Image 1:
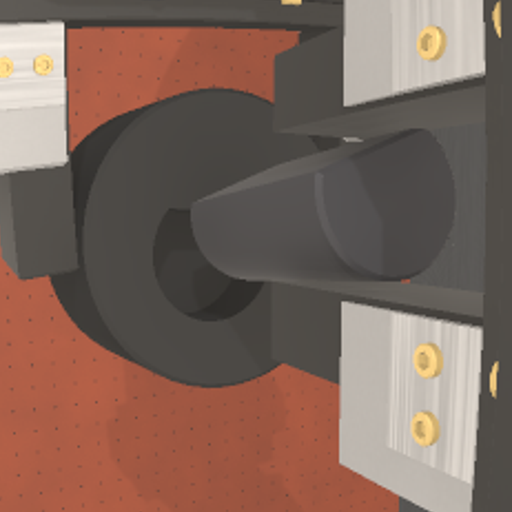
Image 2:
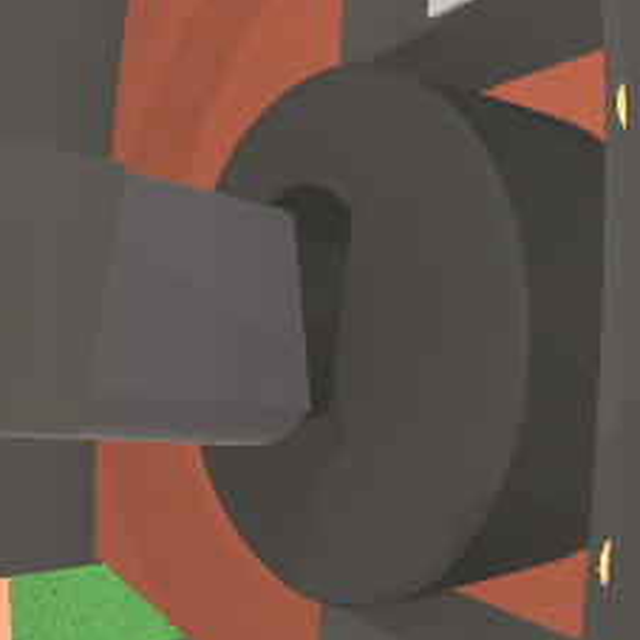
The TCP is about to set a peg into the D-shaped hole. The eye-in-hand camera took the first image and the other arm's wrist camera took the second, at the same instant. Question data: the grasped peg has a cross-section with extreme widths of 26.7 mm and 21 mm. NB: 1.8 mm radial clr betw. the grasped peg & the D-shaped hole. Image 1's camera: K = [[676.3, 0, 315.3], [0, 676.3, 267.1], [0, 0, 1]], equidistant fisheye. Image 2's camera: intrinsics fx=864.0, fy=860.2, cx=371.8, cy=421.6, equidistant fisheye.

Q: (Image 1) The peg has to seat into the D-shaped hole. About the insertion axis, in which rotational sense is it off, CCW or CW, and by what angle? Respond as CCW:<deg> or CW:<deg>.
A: CCW:26.2
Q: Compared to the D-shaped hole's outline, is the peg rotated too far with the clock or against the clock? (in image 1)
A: against
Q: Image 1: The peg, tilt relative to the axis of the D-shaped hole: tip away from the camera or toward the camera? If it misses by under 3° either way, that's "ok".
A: away
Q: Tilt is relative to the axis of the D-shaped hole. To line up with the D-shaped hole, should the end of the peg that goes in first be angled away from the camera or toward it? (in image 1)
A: toward
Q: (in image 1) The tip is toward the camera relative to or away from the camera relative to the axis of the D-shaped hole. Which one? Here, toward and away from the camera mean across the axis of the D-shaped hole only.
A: away
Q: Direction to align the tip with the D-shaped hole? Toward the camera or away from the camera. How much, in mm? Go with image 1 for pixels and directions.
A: toward, 2 mm
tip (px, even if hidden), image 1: [248, 216]
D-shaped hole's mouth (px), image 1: [214, 253]
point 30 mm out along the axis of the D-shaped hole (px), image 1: [294, 261]
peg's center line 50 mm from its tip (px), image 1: [393, 192]
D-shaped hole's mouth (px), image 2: [296, 301]
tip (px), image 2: [262, 328]
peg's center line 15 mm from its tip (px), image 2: [148, 311]
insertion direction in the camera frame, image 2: [0.77, -0.05, 0.64]
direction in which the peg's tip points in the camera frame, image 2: [0.70, 0.05, 0.71]
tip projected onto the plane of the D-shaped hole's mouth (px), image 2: [333, 329]
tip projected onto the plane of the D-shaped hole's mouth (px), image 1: [224, 216]
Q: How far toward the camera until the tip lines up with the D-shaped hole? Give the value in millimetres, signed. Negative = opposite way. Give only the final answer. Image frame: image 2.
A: -8
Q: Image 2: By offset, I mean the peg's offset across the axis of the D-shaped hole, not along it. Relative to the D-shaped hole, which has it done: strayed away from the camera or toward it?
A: toward
